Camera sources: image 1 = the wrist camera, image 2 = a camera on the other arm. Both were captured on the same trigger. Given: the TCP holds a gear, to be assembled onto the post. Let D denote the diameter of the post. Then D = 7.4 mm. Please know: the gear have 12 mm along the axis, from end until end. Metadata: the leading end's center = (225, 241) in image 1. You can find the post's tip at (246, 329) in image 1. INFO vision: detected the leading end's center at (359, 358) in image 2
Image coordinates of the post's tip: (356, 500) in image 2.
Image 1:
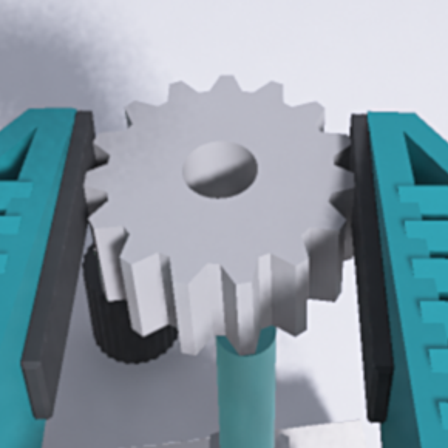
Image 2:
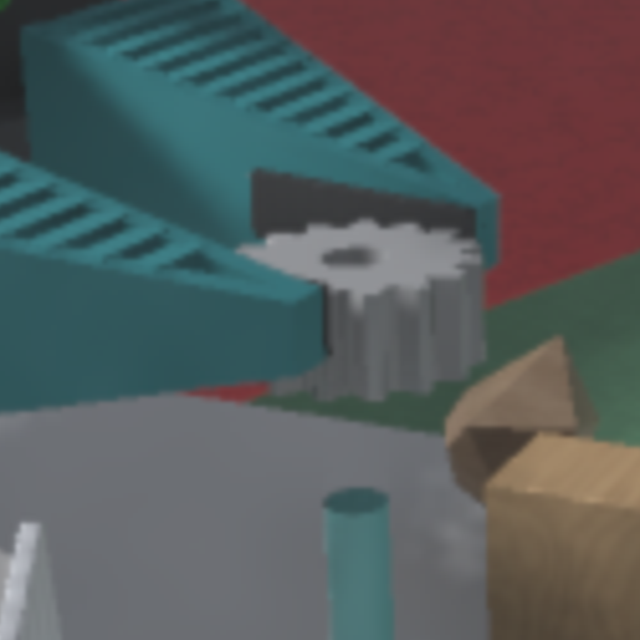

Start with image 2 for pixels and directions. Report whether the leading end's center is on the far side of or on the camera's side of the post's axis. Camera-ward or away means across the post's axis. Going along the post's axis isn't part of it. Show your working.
Image 2: leading end at (359, 358), post at (356, 500)
Image 1: leading end at (225, 241), post at (246, 329)
Let g be the gap along the axis, d the offset away from image 2's camera, and s the offset to the right in image 2
s ≈ 1.2 mm
In image 2 it looks 15.8 mm out along the axis: 0.91 g + 0.42 d = 15.8
In image 1 it looks -2.2 mm across the axis (right is positive): -0.83 d - 0.55 s = -2.2
Solving: g = 16.5 mm, d = 1.9 mm
Answer: Far side

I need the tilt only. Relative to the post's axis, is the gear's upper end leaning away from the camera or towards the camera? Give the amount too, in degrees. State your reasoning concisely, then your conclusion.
If it were straight, the gear would be seen about 69° from end-on
It's seen about 71° from end-on
Its upper end leans 71 - 69 = 2° away from the camera, so its leading end points towards the camera
Answer: Away, 2°

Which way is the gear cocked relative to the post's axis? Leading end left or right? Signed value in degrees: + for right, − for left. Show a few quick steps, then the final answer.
Leading end at (359, 358)
10 mm back along its center line: (355, 272)
If it were straight, that would be at (355, 273)
The difference has a component of 0.3 px left
At about 9.2 px/mm, that's 0.3 / 9.2 = 0.0 mm
Its upper end leans asin(0.0 / 10) = 0° that way
Answer: 0

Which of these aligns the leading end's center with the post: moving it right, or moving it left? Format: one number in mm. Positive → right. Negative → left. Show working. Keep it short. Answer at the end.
Leading end at (359, 358), post at (356, 500)
Gap along the axis ≈ 16.5 mm
Pushed straight on, it lands at (366, 493)
Its miss has a component of 10.2 px right
Scale that way ≈ 8.86 px/mm
Offset = 10.2 / 8.86 = 1.2 mm
Answer: -1.2

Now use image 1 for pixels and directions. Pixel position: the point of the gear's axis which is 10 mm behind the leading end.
(220, 180)

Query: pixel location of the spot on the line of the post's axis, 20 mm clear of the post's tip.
(245, 219)

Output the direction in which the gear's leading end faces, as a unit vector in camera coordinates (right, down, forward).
[0.02, 0.76, 0.64]

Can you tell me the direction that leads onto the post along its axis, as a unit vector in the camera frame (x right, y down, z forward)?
[0.00, 0.78, 0.63]

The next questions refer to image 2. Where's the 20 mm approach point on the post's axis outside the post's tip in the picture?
(348, 335)

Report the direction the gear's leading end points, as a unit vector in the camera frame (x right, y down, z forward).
[0.04, 0.92, 0.38]

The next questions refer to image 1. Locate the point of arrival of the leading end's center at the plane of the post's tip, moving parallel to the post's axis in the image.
(227, 330)
